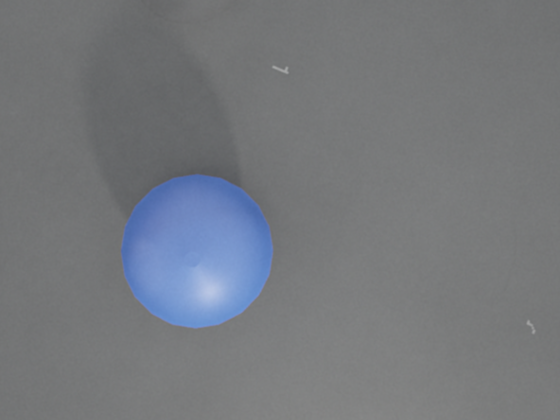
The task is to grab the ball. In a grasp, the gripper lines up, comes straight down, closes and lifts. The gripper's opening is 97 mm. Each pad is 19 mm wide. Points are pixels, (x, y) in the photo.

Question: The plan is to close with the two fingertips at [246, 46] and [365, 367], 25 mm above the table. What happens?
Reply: The fingers miss it, and close on air.
